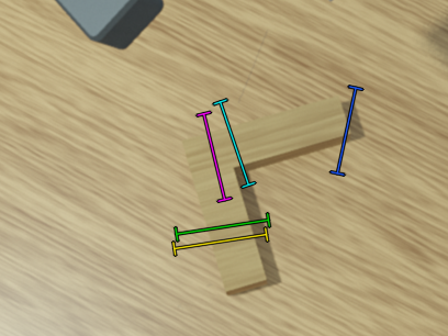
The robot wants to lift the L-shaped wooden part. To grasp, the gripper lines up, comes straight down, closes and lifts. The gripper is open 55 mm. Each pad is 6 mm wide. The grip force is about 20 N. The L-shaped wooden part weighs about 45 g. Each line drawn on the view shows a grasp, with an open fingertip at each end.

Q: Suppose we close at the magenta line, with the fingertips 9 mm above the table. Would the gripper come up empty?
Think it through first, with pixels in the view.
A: Open fingertips: (203, 113) and (224, 199)
Way in: a finger hits the L-shaped wooden part at (229, 203).
Answer: Yes.
